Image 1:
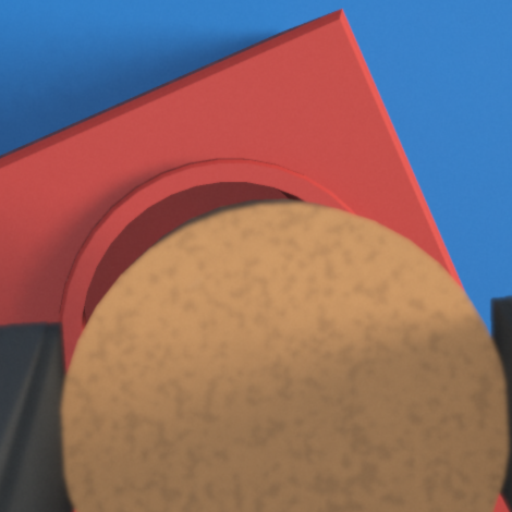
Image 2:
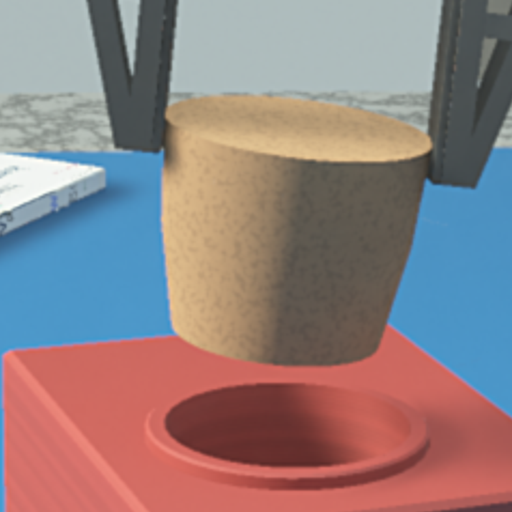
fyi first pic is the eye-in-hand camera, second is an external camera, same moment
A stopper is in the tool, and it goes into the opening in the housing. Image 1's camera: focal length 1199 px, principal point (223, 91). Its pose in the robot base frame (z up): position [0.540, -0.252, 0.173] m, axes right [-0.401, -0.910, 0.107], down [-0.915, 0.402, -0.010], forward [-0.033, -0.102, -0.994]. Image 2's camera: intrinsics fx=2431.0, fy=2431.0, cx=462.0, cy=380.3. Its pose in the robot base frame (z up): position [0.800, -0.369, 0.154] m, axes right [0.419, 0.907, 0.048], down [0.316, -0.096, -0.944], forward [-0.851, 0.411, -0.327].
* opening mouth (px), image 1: (231, 331)
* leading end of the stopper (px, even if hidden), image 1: (264, 348)
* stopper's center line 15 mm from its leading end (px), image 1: (274, 385)
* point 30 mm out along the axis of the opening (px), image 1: (270, 396)
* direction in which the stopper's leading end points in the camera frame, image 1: [-0.02, -0.01, 1.00]
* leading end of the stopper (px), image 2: (276, 333)
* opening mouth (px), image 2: (288, 423)
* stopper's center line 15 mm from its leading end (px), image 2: (288, 225)
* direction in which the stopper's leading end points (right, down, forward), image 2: [-0.13, 0.94, 0.31]
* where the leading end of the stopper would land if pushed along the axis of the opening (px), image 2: (273, 424)
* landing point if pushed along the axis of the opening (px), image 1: (248, 324)
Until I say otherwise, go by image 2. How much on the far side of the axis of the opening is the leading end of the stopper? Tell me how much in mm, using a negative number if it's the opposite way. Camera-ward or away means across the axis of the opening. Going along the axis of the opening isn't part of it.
-0.6
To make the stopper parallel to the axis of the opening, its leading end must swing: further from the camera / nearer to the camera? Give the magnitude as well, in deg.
1 deg further
